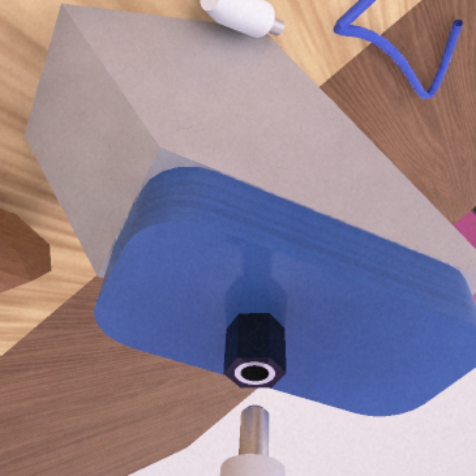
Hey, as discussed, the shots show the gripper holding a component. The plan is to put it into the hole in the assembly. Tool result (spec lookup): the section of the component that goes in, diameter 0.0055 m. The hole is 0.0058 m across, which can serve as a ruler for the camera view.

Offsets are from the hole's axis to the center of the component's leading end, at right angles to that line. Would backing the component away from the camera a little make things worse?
Yes
